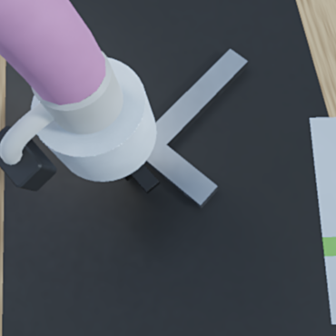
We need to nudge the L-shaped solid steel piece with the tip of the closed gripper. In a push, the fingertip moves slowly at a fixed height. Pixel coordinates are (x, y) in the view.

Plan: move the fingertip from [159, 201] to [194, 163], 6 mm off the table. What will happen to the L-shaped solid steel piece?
It slides, and turns counterclockwise by about 10° (seen from above).
